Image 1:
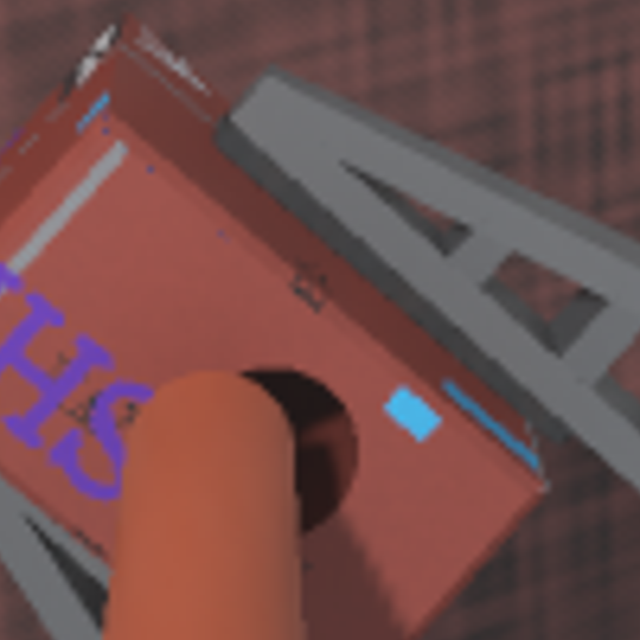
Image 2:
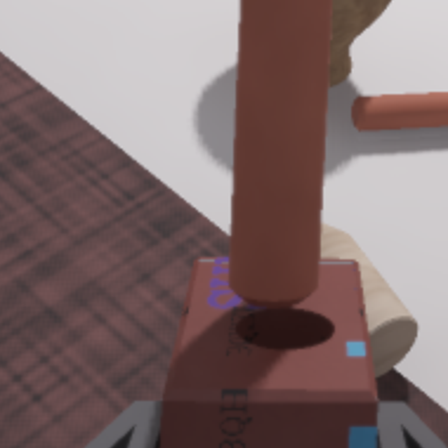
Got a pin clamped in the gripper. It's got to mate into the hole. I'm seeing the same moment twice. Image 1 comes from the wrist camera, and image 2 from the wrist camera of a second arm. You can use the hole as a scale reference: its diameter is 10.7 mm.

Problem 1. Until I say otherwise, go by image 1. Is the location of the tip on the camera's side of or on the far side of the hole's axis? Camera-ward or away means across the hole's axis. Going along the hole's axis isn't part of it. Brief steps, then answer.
Image 1: tip at (209, 447), hole at (270, 454)
Image 2: tip at (273, 295), hole at (285, 328)
Let g be the gap along the axis, d the offset away from image 1's camera, and s the offset to the right in image 1
s ≈ -3.6 mm
In image 1 it looks -0.6 mm out along the axis: 0.31 g + 0.95 d + 0.03 s = -0.6
In image 2 it looks 3.4 mm out along the axis: 0.91 g - 0.27 d - 0.3 s = 3.4
Solving: g = 2.2 mm, d = -1.2 mm
So: camera's side
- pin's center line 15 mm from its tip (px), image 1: (206, 533)
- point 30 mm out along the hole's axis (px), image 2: (298, 54)
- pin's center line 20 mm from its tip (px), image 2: (281, 118)
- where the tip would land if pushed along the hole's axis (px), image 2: (272, 314)
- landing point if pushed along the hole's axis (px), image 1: (209, 436)
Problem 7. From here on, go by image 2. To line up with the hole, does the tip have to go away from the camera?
no
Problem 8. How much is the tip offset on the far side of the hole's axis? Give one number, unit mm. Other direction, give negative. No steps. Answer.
3.5
